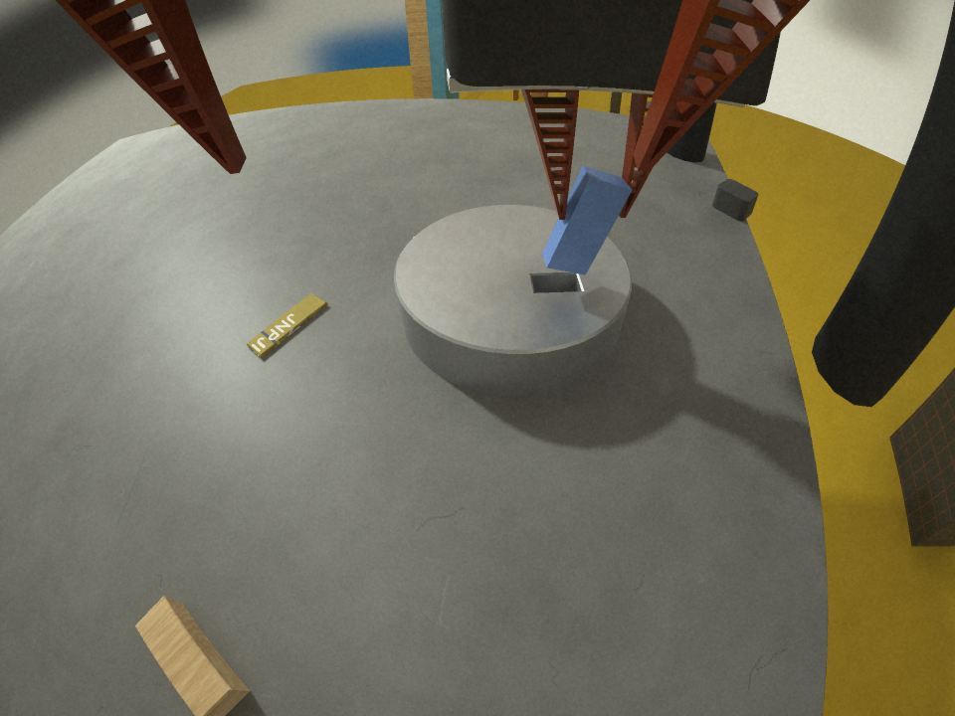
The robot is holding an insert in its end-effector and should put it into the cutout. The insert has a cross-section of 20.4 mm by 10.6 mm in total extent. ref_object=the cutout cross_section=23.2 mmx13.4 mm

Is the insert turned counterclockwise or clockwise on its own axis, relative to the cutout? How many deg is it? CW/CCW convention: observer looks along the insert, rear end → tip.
4° counterclockwise
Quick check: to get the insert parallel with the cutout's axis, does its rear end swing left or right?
left
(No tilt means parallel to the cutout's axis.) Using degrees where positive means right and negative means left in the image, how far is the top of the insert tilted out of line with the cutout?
17°
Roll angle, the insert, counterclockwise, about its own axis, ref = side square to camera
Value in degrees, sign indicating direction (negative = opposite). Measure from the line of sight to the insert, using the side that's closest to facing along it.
+30
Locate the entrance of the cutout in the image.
[556, 282]
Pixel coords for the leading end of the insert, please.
[563, 264]
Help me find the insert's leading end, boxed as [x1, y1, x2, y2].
[541, 253, 585, 275]
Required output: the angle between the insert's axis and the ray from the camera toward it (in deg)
59
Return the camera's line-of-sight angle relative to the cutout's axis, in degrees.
51
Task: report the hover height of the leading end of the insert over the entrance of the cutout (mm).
11.7
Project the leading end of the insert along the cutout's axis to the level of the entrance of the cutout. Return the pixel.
[561, 283]
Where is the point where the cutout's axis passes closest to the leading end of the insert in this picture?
[558, 263]
